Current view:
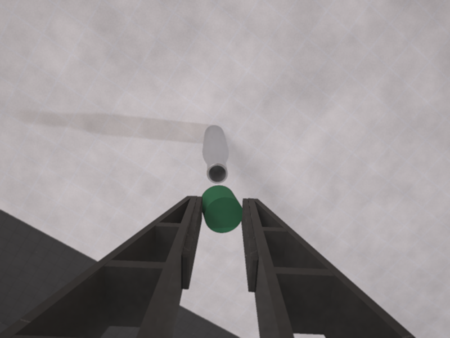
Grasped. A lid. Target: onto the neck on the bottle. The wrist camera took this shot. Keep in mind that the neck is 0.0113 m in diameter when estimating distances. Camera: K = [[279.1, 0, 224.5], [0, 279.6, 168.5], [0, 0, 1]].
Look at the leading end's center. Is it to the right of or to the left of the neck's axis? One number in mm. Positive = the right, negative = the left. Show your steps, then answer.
Leading end at (217, 201), neck at (217, 173)
Gap along the axis ≈ 33.4 mm
Pushed straight on, it lands at (216, 176)
Its miss has a component of 1.5 px to the left
Scale that way ≈ 1.88 px/mm
Offset = 1.5 / 1.88 = 0.8 mm
Answer: -0.8

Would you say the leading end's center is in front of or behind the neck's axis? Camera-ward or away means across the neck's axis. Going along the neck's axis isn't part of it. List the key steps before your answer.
Leading end at (217, 201), neck at (217, 173)
Gap along the axis ≈ 33.4 mm
Pushed straight on, it lands at (216, 176)
Its miss has a component of 2.7 px away from the viewer
Scale that way ≈ 1.79 px/mm
Offset = 2.7 / 1.79 = 1.5 mm
Answer: Behind

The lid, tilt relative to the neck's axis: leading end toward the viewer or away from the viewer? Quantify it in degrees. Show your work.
Leading end at (217, 201)
10 mm back along its center line: (222, 211)
If it were straight, that would be at (218, 211)
The difference has a component of 0.5 px away from the viewer
At about 2.39 px/mm, that's 0.5 / 2.39 = 0.2 mm
Its tail end leans asin(0.2 / 10) = 1° that way, so its leading end points toward the viewer
Answer: 1 degree toward
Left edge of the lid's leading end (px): (200, 203)
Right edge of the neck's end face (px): (227, 173)
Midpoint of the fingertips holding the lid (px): (222, 209)
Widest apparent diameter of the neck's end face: 21 px
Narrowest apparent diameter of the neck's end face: 20 px
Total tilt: 9 degrees
